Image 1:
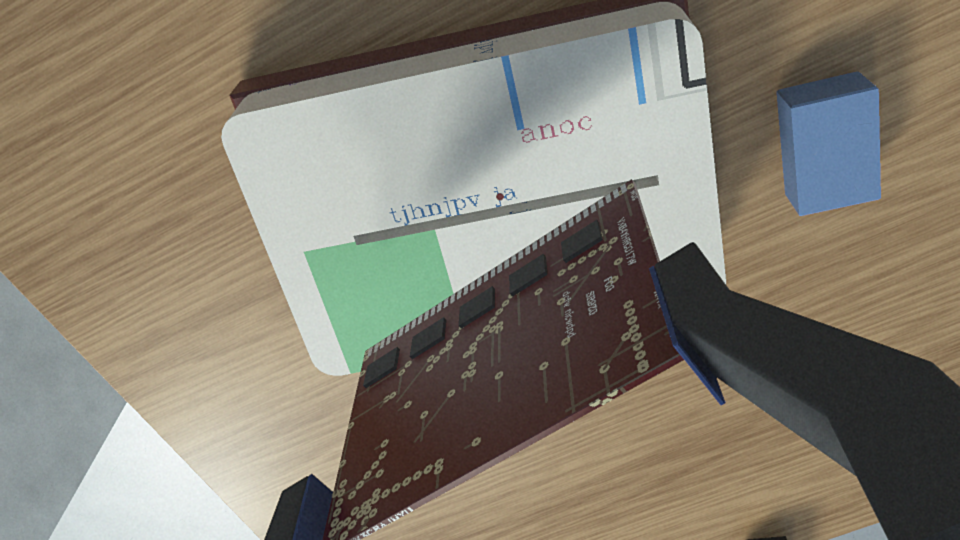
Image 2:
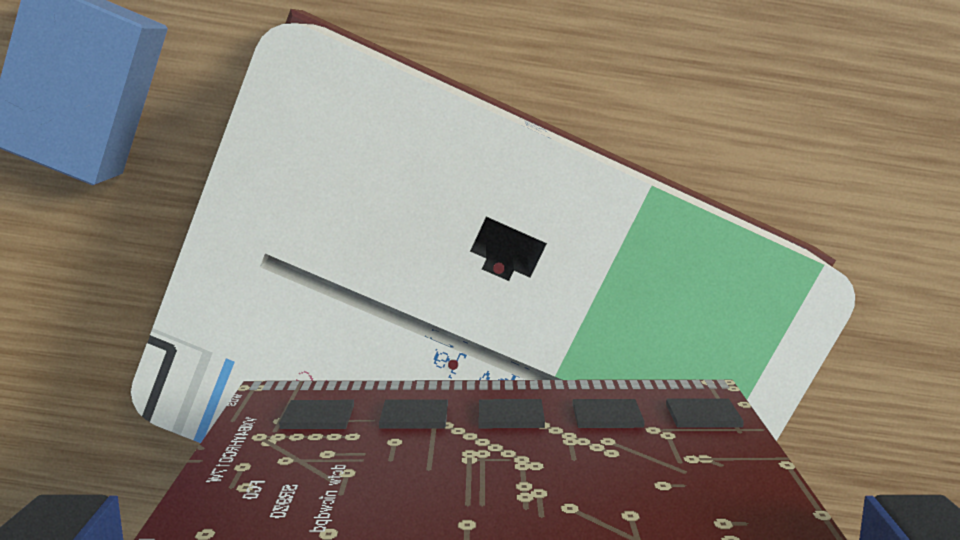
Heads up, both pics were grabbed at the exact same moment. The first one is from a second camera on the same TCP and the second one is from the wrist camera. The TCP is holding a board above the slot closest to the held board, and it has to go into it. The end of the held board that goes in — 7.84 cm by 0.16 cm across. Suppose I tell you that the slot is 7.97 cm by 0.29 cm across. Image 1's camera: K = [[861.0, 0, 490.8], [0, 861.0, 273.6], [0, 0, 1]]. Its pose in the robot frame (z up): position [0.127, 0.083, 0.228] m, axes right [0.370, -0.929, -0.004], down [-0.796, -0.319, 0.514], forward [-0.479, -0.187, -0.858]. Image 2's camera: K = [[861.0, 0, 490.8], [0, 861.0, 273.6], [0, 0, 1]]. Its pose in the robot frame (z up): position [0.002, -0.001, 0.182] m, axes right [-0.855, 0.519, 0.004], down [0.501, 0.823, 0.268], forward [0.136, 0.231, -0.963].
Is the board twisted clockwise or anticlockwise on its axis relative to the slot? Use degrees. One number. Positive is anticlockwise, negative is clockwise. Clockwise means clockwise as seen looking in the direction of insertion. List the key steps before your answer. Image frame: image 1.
Across its leading end, its midline runs from [372, 349] to [626, 185]
Matched to the slot, that would run from [340, 300] to [650, 242]
So it's rolled about 24° anticlockwise
=> +24
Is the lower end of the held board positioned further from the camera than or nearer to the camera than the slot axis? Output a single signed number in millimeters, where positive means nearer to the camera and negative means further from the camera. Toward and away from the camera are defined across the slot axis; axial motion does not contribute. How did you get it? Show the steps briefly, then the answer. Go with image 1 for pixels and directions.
Image 1: leading end at [492, 271], slot at [503, 211]
Image 2: leading end at [488, 384], slot at [462, 345]
Let g be the gap along the axis, d the offset away from image 1's camera, and s the offset to the right in image 1
s ≈ -2.8 mm
In image 1 it looks 14.3 mm out along the axis: 0.45 g + 0.89 d + 0.01 s = 14.3
In image 2 it looks 5.9 mm out along the axis: 0.35 g - 0.8 d - 0.49 s = 5.9
Solving: g = 23.1 mm, d = 4.4 mm
=> -4.4
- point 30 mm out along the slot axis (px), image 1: [504, 270]
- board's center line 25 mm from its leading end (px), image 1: [491, 332]
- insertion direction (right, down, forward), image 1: [0.00, -0.51, 0.86]
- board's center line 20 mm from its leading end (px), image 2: [489, 440]
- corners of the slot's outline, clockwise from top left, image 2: [267, 254], [652, 417], [645, 430], [262, 268]
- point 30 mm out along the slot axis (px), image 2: [456, 412]
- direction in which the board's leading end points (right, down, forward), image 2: [-0.01, -0.27, 0.96]
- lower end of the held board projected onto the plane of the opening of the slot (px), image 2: [488, 335]
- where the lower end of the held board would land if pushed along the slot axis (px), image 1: [492, 226]
